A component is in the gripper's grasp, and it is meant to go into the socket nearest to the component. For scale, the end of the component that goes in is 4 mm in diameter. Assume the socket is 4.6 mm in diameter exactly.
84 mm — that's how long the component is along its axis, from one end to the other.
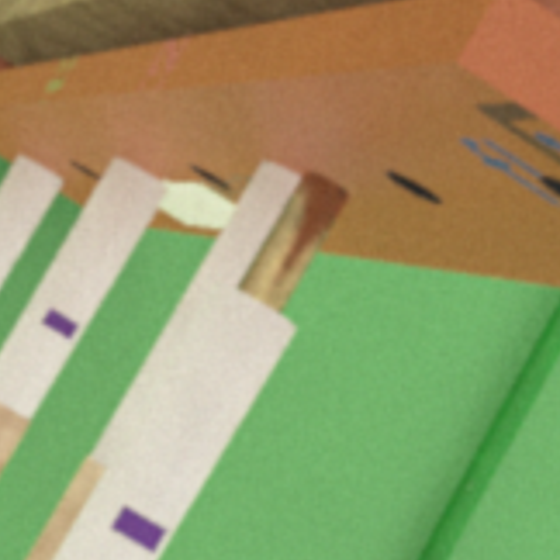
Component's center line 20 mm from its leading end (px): [196, 405]
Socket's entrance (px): [413, 187]
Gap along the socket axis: 2.7 mm
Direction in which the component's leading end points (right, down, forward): [0.51, -0.86, 0.00]
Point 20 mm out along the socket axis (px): [280, 412]
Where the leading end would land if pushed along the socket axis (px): [346, 153]
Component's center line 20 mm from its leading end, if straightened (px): [196, 405]
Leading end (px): [328, 183]

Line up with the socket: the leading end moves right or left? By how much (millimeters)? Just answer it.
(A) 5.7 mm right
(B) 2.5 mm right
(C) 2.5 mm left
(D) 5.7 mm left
A

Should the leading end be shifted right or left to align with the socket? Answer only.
Right
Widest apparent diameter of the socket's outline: 61 px
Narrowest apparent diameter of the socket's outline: 11 px

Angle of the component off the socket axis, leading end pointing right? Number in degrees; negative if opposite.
0

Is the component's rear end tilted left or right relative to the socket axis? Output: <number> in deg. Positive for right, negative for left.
0
